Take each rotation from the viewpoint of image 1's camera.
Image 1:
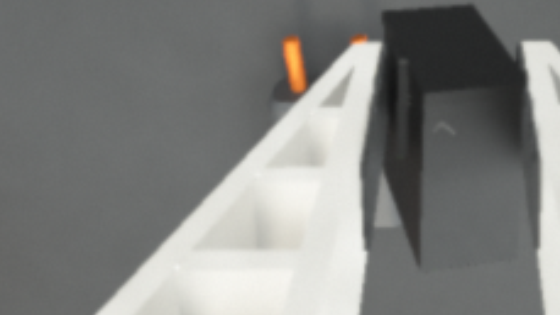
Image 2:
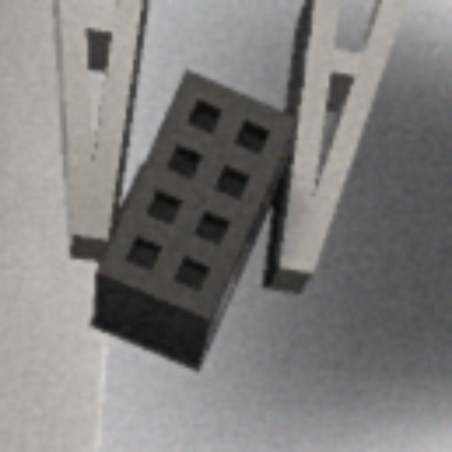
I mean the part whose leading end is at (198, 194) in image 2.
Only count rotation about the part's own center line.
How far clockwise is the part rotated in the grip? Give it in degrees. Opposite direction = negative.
-15
